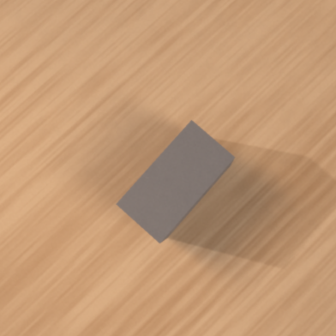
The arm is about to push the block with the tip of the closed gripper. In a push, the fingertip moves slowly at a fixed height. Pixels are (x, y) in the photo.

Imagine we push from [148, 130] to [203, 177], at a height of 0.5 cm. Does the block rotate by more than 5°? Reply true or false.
true
